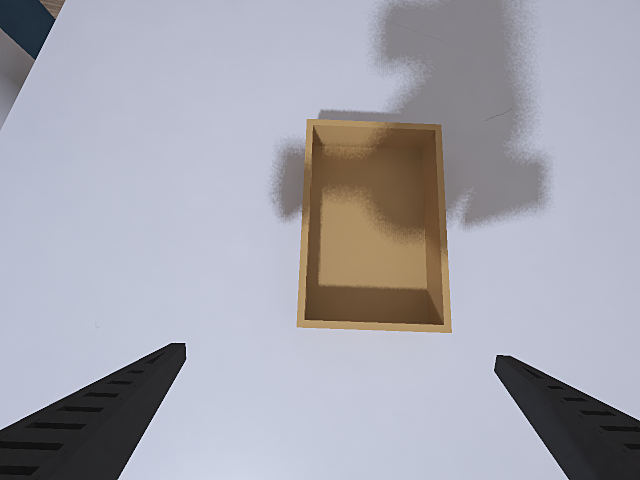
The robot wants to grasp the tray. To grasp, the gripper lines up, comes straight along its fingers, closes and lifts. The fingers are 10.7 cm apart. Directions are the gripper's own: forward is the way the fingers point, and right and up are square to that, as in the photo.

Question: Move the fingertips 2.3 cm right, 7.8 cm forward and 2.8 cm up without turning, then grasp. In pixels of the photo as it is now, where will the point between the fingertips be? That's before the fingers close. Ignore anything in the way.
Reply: (375, 235)

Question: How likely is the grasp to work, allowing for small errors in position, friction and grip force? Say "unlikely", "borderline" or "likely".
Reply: borderline
